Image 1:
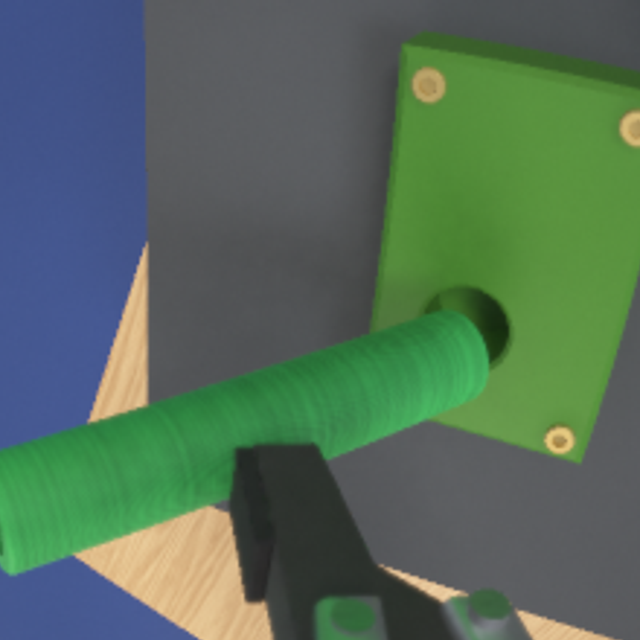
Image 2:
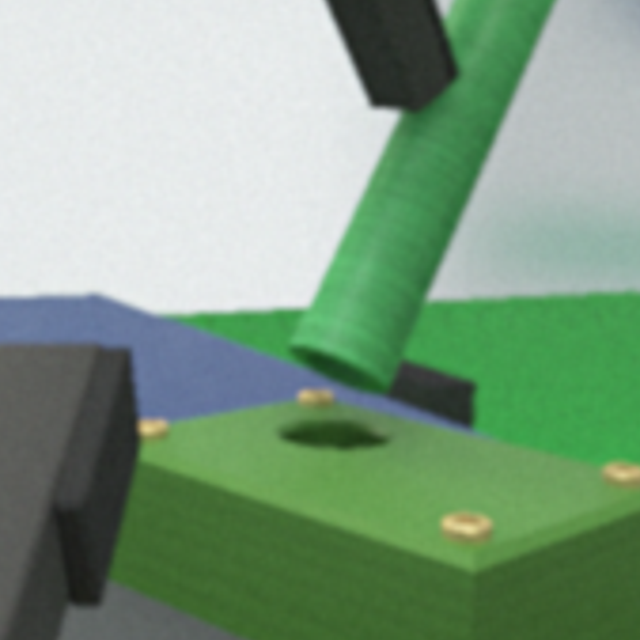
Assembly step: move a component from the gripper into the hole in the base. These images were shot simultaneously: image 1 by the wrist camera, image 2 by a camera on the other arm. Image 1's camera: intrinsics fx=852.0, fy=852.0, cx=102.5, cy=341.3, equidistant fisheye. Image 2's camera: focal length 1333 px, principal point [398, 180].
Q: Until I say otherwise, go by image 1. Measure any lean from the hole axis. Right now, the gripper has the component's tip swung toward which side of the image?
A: Right
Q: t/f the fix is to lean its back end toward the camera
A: true
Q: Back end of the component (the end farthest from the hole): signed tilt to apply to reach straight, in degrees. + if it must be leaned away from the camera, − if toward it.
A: -8°
